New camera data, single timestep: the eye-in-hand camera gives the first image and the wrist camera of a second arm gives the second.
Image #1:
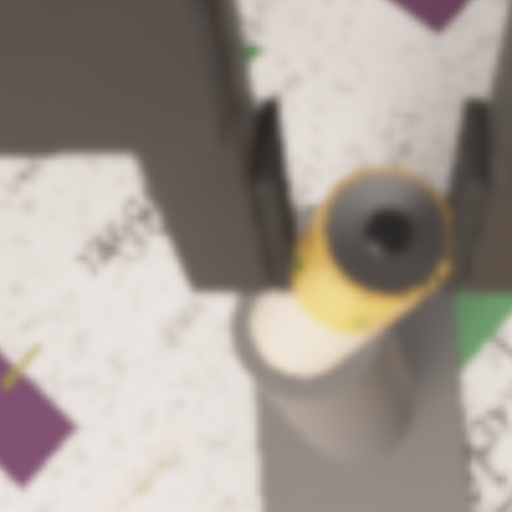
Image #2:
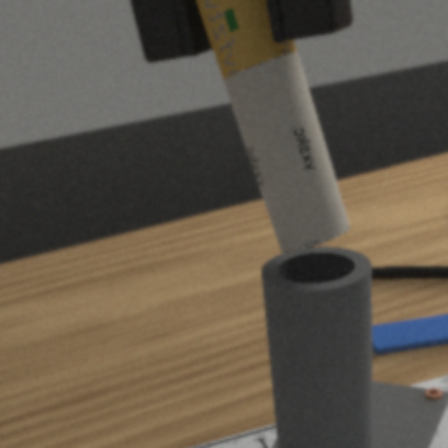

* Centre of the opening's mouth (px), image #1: (305, 323)
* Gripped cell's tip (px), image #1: (303, 324)
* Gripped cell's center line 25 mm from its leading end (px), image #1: (329, 295)
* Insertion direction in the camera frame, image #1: [0.13, 0.20, 0.97]
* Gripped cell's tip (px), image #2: (315, 240)
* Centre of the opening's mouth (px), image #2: (316, 267)
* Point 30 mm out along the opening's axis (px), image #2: (309, 145)
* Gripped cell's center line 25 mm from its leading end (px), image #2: (283, 140)
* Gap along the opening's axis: 6.3 mm
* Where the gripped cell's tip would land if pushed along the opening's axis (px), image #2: (317, 264)
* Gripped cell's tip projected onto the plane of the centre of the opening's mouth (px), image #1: (308, 333)
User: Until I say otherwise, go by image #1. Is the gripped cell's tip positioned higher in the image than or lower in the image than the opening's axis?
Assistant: Lower
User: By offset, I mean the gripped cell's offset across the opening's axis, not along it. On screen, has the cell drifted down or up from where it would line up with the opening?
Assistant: Down
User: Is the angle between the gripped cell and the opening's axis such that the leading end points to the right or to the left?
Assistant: Left
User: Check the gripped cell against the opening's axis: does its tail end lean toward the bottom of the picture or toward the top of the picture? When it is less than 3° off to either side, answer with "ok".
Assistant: Down
